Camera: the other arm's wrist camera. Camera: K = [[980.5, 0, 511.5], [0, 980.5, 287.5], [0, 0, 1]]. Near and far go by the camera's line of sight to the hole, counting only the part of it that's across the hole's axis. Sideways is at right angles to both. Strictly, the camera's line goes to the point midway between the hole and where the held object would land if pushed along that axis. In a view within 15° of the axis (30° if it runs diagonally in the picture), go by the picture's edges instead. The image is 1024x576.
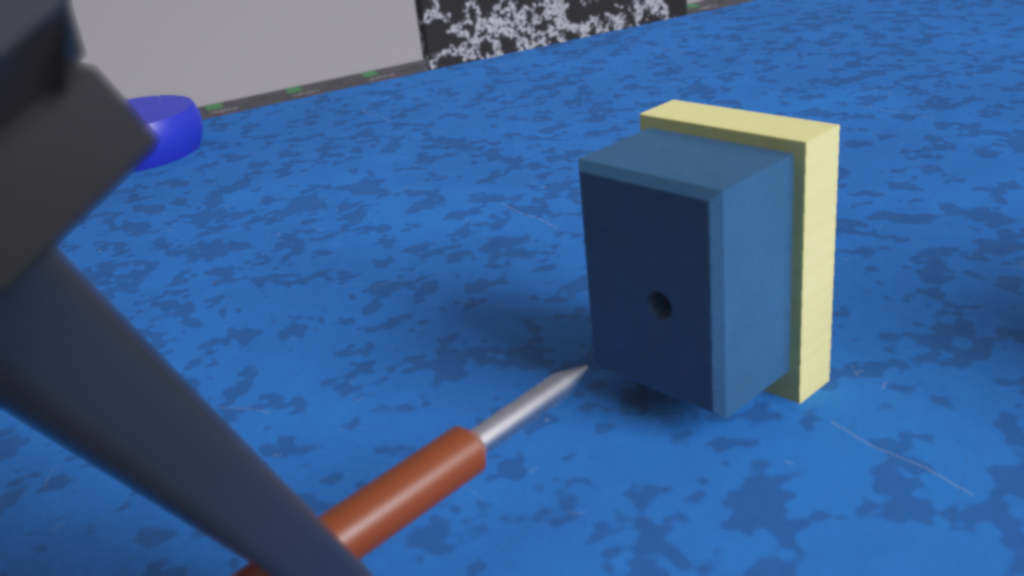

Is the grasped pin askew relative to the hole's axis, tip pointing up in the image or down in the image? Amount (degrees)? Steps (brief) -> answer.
Tip at (586, 366)
50 mm back along its center line: (368, 518)
If it were straight, that would be at (362, 506)
The difference has a component of 13.3 px down in the image
At about 6.68 px/mm, that's 13.3 / 6.68 = 2.0 mm
Its back end leans asin(2.0 / 50) = 2° that way, so its tip points up in the image
Answer: Up, 2°

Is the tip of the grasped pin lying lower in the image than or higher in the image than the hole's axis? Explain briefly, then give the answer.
Tip at (586, 366), hole at (659, 305)
Gap along the axis ≈ 22.5 mm
Pushed straight in, it lands at (664, 318)
Its miss has a component of 13.7 px down in the image
Scale that way ≈ 5.19 px/mm
Offset = 13.7 / 5.19 = 2.6 mm
Answer: Lower
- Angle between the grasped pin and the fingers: 65°
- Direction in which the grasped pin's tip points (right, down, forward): [0.70, -0.41, 0.58]
